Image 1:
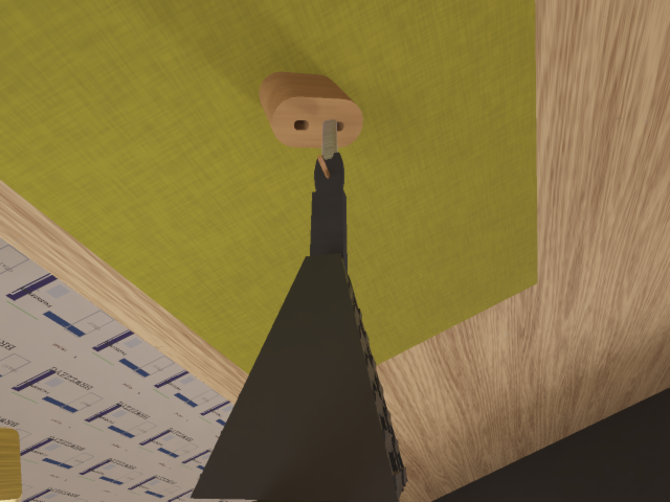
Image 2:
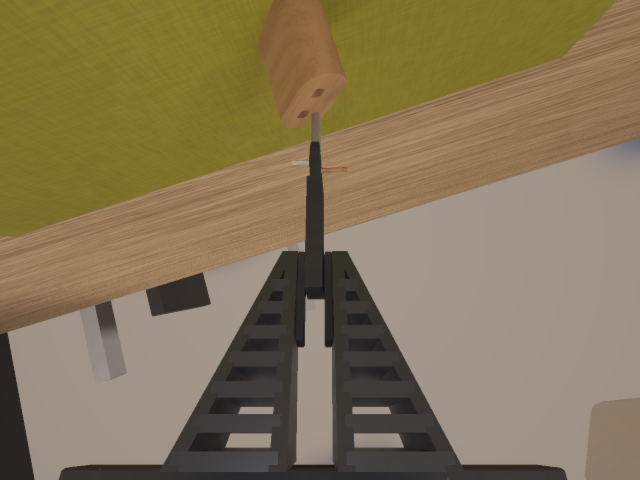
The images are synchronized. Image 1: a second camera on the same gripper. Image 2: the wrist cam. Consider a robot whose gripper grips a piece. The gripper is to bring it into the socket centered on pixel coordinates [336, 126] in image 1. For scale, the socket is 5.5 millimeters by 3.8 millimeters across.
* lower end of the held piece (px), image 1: [329, 123]
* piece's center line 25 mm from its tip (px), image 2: [315, 168]

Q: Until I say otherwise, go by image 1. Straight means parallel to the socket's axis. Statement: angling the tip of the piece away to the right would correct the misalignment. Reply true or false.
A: false

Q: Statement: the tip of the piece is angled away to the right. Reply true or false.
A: true

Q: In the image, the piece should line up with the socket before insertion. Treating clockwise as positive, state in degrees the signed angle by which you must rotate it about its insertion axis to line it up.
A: +26°

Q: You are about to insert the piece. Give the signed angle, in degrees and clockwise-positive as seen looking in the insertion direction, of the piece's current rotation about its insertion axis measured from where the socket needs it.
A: -26°
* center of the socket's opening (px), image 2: [303, 114]

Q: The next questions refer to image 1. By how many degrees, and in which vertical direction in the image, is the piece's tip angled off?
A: 21° up

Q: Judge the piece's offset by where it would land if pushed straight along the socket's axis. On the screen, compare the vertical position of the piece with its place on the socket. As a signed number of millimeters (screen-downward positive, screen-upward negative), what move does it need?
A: +3 mm

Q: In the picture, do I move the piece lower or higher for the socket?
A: Move it lower in the picture.
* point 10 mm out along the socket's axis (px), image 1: [344, 136]
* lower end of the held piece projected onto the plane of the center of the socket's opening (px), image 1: [327, 119]
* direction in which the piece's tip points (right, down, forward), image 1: [0.00, -0.88, 0.48]
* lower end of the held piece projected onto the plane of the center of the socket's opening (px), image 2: [313, 108]
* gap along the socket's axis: 4 mm
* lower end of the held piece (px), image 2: [316, 117]
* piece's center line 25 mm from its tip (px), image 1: [329, 177]
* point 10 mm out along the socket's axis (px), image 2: [310, 137]
